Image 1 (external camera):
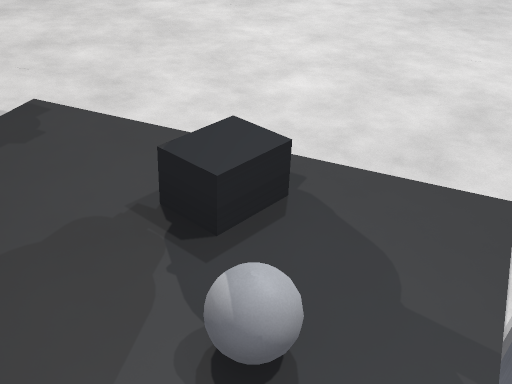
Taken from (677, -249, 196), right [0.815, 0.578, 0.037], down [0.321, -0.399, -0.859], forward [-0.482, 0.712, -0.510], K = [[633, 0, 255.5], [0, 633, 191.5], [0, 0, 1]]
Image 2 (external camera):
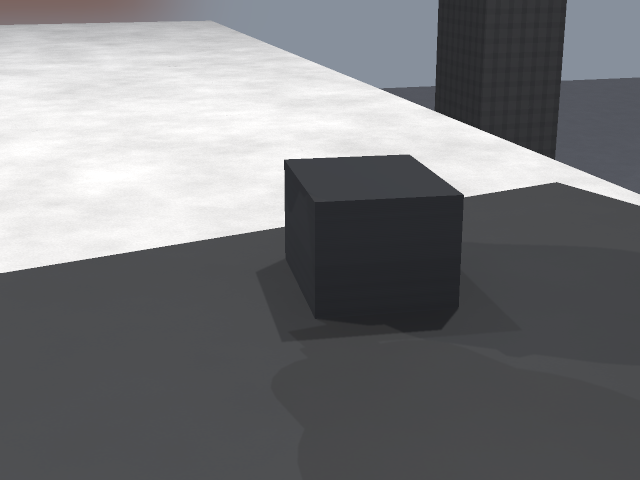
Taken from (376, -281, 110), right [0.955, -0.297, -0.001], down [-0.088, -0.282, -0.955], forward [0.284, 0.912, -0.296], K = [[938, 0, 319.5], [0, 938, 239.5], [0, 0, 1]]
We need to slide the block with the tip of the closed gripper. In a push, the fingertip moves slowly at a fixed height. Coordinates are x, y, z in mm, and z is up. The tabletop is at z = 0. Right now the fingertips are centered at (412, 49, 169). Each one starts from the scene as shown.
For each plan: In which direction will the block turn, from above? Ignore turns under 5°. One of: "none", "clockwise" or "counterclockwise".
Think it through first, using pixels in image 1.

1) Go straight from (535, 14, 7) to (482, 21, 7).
Center of mass: (225, 171)
Path: (309, 213) to (239, 179)
Looking along the push, its line passes 14 mm right of the center of mass.
Pushing on the right turns it counterclockwise.
Answer: counterclockwise

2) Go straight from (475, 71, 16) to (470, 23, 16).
Center of mass: (225, 171)
Path: (276, 135) to (225, 159)
Looking along the push, its line passes 15 mm right of the center of mass.
Pushing on the right turns it counterclockwise.
Answer: counterclockwise
